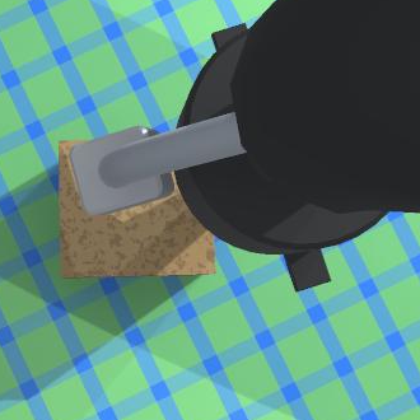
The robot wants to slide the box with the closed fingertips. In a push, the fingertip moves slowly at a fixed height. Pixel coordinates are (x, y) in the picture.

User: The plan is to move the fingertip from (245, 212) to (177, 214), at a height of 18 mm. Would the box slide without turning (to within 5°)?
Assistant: Yes.

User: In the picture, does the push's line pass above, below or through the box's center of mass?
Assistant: Through it

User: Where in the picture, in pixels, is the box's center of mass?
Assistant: (134, 212)

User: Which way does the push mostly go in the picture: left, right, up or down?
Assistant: left
